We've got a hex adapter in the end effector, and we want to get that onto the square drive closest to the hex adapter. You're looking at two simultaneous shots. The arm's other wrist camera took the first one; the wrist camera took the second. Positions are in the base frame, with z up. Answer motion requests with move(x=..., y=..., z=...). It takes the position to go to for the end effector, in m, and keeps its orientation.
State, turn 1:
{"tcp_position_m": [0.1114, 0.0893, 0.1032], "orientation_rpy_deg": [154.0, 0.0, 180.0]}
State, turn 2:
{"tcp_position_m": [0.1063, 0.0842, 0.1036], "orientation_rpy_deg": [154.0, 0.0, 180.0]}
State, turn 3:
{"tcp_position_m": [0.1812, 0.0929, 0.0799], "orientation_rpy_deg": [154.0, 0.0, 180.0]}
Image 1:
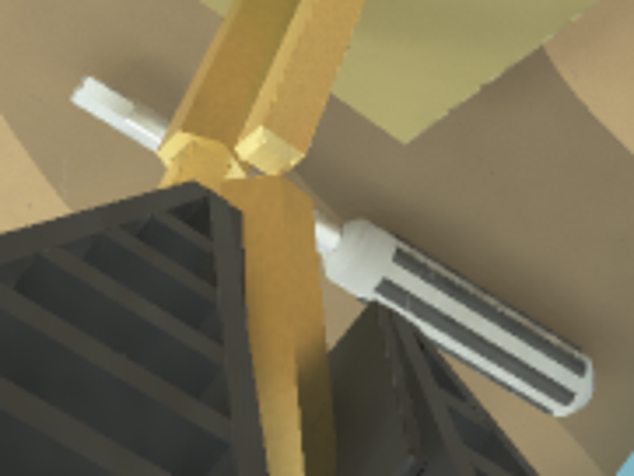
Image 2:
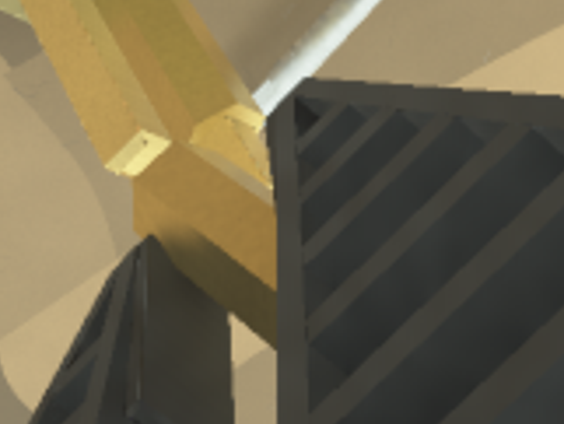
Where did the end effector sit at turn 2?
[0.1063, 0.0842, 0.1036]
